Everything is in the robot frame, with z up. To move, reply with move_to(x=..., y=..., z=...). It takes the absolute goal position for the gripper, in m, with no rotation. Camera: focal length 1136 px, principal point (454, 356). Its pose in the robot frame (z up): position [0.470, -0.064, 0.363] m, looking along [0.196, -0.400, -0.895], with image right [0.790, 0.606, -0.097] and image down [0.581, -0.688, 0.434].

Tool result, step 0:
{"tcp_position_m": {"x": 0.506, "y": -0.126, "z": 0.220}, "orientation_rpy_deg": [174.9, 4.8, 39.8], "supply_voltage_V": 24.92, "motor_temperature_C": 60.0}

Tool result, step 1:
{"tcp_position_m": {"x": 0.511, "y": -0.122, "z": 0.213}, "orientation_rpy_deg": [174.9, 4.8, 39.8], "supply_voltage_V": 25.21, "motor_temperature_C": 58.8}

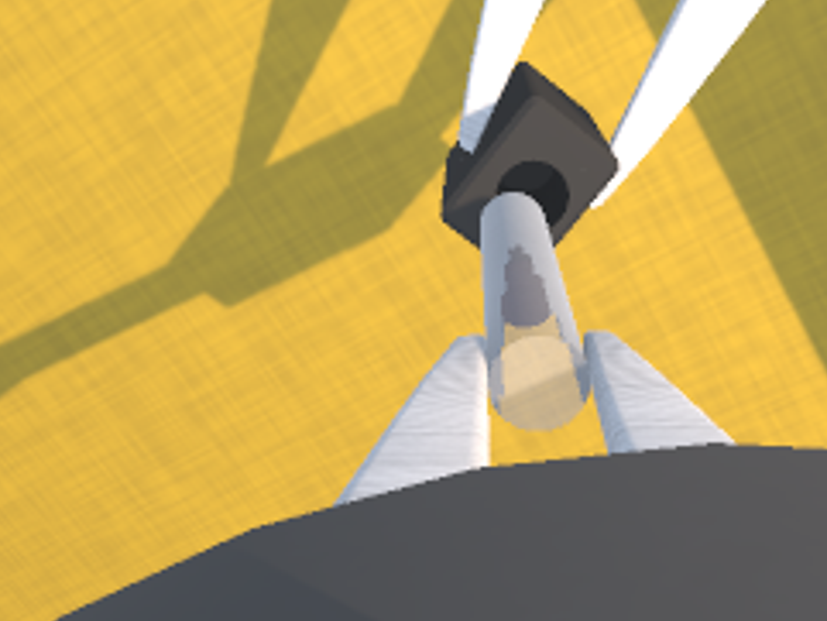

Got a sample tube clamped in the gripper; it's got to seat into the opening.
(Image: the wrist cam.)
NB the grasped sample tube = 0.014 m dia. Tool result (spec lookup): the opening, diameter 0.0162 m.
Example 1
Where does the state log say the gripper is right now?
{"x": 0.511, "y": -0.122, "z": 0.213}

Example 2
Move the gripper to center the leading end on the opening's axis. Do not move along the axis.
move_to(x=0.512, y=-0.116, z=0.212)

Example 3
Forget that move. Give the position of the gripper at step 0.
{"x": 0.506, "y": -0.126, "z": 0.220}
